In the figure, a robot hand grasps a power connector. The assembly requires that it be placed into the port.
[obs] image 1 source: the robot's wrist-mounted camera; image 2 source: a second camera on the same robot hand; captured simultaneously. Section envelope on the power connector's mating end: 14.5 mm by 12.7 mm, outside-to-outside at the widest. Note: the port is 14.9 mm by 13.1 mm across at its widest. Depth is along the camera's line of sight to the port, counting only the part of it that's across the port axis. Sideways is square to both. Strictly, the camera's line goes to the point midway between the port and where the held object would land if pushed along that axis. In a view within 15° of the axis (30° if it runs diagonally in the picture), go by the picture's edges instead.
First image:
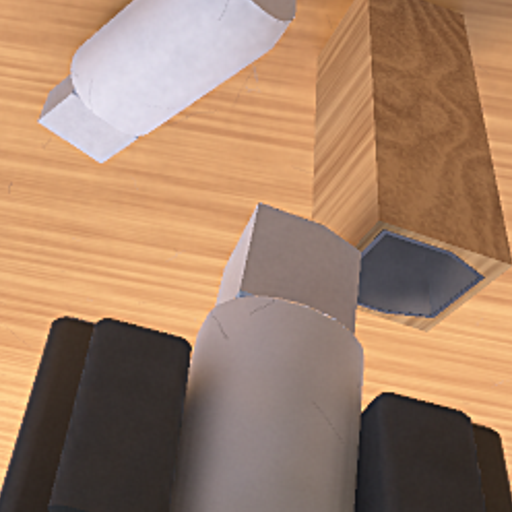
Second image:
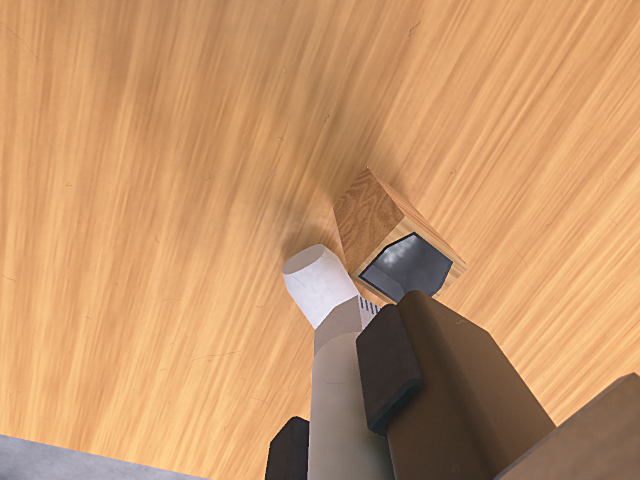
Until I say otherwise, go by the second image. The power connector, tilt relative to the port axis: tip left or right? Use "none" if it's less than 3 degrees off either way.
Right
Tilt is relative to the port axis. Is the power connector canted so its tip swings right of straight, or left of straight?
Right
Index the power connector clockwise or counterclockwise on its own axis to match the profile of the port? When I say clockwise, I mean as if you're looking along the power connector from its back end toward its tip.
Clockwise
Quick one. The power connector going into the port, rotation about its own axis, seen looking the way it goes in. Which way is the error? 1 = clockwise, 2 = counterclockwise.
2
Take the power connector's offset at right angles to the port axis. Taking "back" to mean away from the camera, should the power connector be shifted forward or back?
forward
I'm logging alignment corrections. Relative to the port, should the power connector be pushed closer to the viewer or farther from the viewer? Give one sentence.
It should be pushed closer to the viewer.
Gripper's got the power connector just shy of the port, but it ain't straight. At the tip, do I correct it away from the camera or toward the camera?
Away
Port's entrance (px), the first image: (404, 280)
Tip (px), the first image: (292, 253)
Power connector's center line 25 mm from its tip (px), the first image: (254, 481)
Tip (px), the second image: (359, 324)
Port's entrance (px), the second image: (409, 272)
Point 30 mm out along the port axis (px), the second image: (472, 383)
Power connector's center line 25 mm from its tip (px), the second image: (373, 437)
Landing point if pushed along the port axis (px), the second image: (358, 318)
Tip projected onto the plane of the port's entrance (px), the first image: (293, 237)
